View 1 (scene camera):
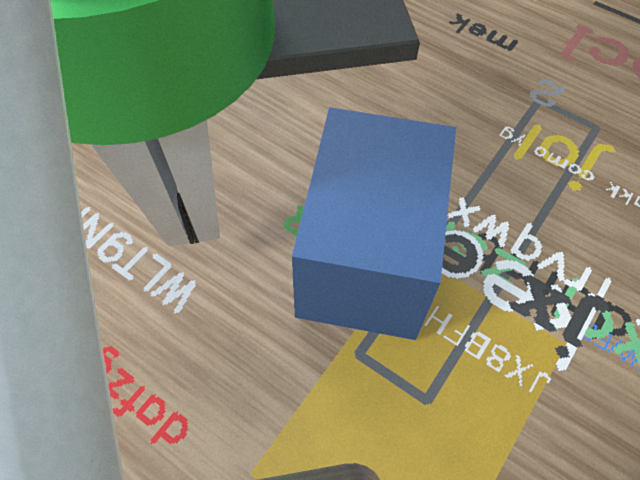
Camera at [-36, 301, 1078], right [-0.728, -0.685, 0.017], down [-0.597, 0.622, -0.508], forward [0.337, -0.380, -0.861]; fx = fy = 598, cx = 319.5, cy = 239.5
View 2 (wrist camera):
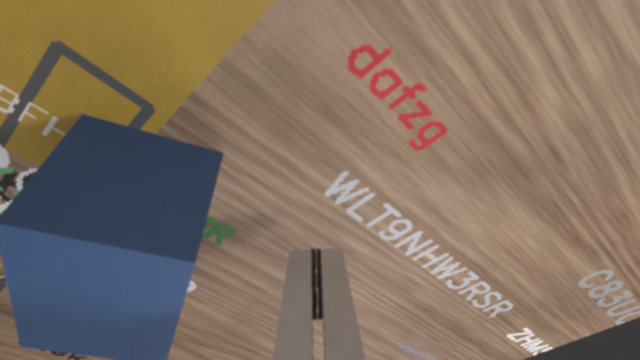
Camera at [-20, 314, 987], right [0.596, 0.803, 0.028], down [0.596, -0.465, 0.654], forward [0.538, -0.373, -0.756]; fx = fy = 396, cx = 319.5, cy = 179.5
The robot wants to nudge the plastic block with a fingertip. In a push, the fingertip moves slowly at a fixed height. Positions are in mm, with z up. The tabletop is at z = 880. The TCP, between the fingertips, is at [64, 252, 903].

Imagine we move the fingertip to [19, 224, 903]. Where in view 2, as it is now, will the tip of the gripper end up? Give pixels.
[148, 215]

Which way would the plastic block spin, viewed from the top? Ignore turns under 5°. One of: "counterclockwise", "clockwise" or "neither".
counterclockwise

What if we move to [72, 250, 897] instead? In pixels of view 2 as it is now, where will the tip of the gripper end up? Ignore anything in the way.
[322, 252]

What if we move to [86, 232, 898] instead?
[306, 292]
